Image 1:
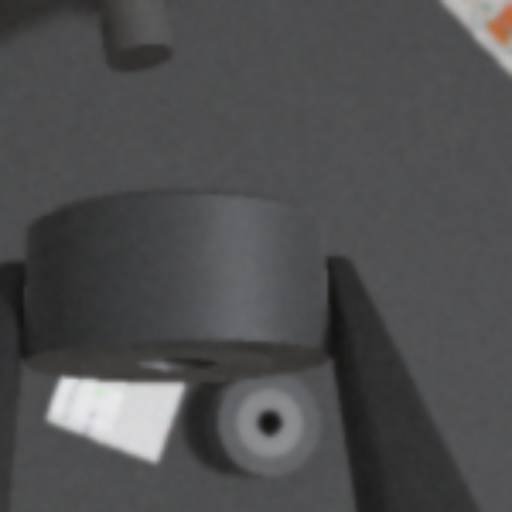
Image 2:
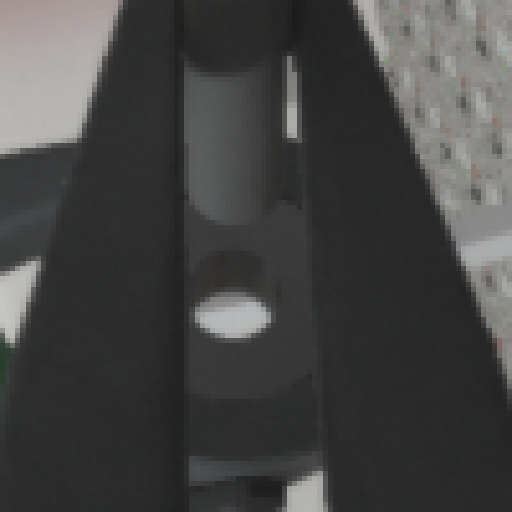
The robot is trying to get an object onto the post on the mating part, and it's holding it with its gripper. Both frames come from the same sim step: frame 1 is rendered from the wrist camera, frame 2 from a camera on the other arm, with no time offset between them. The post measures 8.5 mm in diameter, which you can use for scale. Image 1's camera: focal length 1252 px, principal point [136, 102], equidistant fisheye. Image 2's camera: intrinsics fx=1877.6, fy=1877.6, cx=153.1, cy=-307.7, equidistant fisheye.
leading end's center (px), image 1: [174, 228]
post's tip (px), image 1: [139, 58]
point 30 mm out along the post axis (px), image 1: [185, 292]
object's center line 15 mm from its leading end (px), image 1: [177, 353]
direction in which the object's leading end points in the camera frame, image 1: [-0.01, -0.94, 0.34]
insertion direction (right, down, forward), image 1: [-0.18, -0.93, 0.33]
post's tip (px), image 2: [235, 183]
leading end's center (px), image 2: [233, 292]
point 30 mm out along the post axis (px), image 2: [233, 323]
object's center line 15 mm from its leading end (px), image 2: [231, 331]
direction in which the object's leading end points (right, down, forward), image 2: [-0.02, -0.56, -0.83]
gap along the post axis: 22.2 mm
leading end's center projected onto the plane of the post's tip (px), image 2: [235, 185]
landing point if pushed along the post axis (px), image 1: [141, 57]
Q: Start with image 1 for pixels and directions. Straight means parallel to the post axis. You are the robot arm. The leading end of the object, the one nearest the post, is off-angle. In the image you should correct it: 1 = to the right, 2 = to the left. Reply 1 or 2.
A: 2
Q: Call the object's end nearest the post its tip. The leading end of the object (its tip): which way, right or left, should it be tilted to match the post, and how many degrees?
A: Left, 9°
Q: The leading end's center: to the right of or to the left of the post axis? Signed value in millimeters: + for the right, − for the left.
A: 0.2
